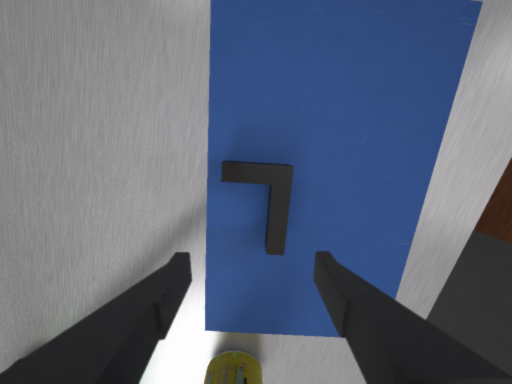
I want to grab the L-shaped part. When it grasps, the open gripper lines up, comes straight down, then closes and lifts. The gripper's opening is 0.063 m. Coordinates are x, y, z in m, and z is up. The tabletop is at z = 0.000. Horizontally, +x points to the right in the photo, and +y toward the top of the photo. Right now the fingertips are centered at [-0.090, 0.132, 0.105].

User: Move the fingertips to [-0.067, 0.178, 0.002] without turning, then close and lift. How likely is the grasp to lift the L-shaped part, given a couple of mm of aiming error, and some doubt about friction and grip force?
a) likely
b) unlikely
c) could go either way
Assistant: b

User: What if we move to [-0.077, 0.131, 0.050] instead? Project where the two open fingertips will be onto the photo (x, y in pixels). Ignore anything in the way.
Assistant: [230, 224] and [308, 224]

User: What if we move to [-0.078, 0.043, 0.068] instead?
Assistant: [230, 334] and [306, 333]
